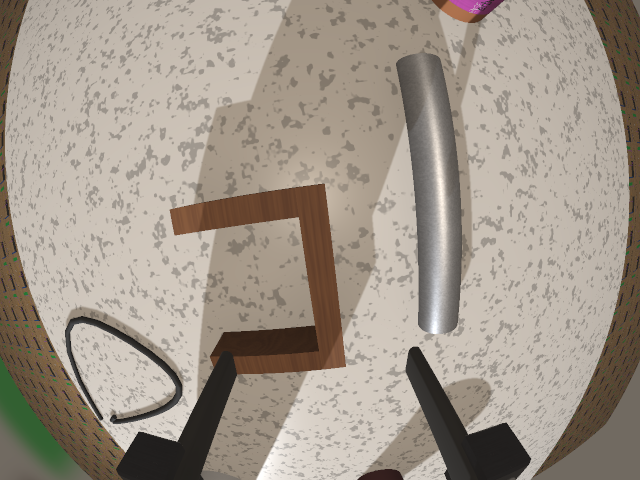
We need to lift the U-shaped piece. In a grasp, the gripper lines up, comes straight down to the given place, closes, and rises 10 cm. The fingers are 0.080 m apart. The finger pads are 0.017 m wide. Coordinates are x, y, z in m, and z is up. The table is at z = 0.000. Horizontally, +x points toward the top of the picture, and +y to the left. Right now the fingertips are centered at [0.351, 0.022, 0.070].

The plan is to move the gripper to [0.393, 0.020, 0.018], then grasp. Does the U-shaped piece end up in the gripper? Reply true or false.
true
